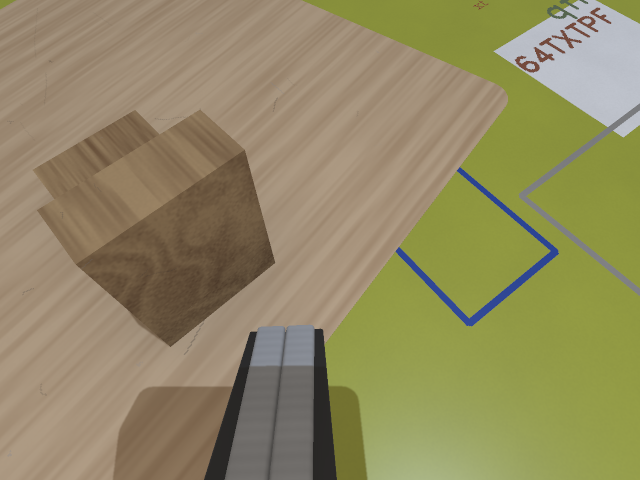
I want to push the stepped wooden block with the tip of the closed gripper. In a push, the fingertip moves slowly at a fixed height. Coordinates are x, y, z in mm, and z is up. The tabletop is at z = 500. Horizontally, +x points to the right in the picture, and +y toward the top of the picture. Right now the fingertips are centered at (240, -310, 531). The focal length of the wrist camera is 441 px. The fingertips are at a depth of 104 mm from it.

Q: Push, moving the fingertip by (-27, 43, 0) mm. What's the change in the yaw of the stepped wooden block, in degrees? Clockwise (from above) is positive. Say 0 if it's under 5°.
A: -9

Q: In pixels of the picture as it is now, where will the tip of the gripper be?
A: (199, 207)

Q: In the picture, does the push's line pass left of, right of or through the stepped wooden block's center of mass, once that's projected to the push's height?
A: Right of it

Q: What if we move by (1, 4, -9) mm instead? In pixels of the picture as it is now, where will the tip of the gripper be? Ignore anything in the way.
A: (295, 353)

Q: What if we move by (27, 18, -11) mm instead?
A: (392, 303)

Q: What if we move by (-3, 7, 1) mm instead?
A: (279, 326)

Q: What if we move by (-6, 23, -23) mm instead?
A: (279, 302)

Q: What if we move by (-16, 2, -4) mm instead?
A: (227, 353)

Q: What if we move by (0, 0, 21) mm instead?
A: (278, 330)
